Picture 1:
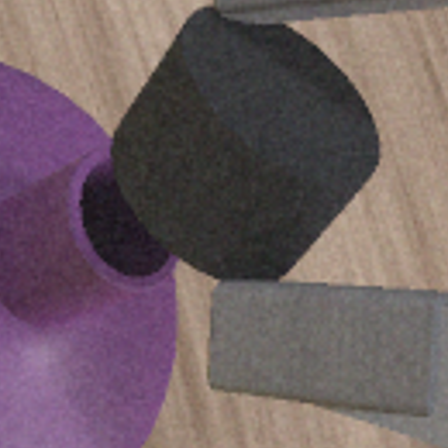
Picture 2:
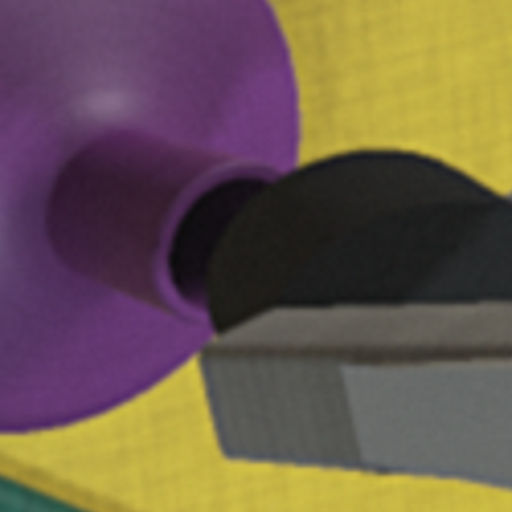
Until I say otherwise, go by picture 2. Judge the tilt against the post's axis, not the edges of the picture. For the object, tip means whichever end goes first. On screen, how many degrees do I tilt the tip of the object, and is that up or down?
12°, down
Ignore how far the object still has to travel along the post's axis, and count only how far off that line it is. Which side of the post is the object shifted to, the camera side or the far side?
The far side, 1 mm.
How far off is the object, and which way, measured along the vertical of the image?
1 mm toward the top
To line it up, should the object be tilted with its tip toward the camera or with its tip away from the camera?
Tilt it 19° with its tip toward the camera.
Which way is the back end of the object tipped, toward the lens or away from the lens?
Toward the lens
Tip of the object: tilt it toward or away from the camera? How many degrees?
Toward, 19°
